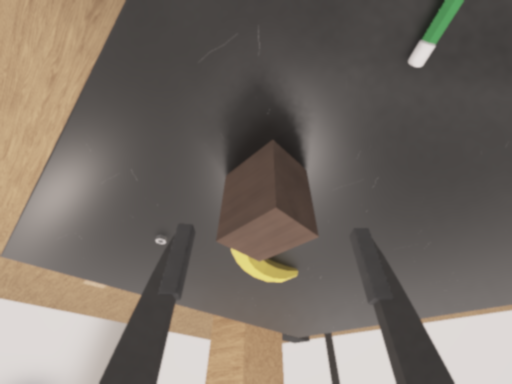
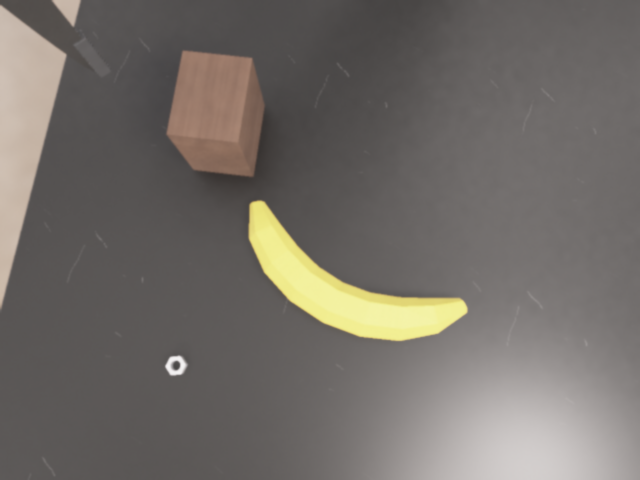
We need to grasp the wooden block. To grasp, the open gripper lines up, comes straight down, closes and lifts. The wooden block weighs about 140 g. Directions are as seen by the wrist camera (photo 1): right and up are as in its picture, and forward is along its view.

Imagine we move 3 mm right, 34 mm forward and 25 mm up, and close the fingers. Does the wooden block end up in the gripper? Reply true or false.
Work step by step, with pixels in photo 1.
Open fingertips: (211, 186) and (336, 188)
Their height above the table: 55 mm
Way in: clear.
The fingers overlap it by 20 mm from their tips.
They meet a corner or a slope.
That's too steep for friction to hold.
Answer: false
